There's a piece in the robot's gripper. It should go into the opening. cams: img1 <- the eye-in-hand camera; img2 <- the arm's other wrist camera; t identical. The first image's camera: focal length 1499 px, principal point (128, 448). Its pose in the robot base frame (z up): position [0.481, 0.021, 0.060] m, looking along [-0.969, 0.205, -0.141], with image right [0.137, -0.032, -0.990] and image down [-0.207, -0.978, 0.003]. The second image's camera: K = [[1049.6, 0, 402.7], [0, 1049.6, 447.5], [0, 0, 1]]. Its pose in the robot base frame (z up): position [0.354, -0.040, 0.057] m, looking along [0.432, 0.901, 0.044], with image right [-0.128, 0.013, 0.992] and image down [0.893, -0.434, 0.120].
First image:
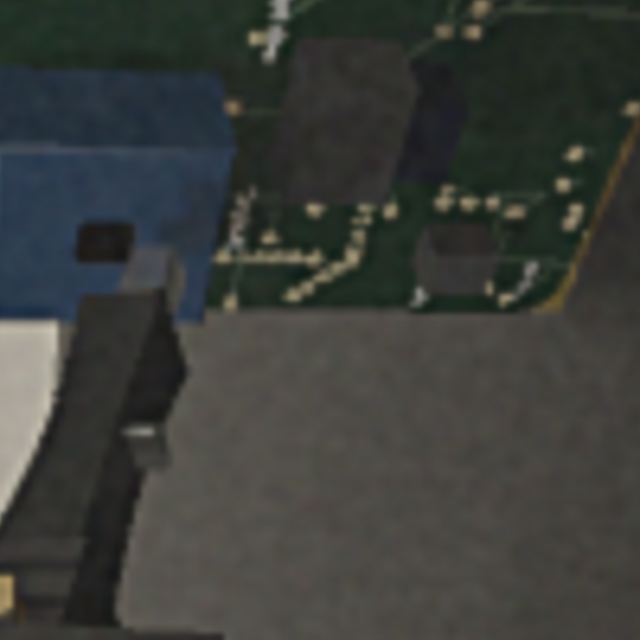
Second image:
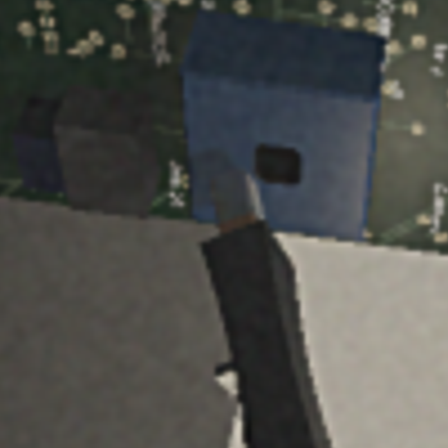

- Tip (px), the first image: (159, 265)
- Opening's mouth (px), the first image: (105, 244)
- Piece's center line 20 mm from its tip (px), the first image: (97, 445)
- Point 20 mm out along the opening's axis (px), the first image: (131, 444)
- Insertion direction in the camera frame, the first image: [-0.10, -0.75, 0.65]
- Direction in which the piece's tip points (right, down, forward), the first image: [0.21, -0.66, 0.72]
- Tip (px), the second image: (233, 184)
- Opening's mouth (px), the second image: (277, 165)
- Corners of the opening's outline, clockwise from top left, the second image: (255, 144), (300, 150), (299, 185), (255, 179)
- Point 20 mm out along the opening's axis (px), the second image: (243, 325)
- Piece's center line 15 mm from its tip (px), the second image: (261, 313)
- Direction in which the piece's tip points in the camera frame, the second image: [-0.23, -0.85, 0.47]
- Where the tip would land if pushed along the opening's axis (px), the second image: (238, 164)
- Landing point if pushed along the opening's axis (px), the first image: (155, 240)
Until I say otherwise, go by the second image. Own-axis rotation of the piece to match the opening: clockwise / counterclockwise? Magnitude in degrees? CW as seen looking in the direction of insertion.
Hard to tell from this view: probably between 31° clockwise and 4° counterclockwise. I'd look again from closer, or from another side.
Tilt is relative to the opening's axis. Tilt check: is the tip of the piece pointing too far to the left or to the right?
left
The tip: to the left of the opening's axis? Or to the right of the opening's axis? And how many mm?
Left, 4 mm
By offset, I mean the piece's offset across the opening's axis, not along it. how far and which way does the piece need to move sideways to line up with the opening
4 mm right
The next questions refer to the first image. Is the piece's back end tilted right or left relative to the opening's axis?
Left
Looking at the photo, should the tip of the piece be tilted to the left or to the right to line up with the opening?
To the left.
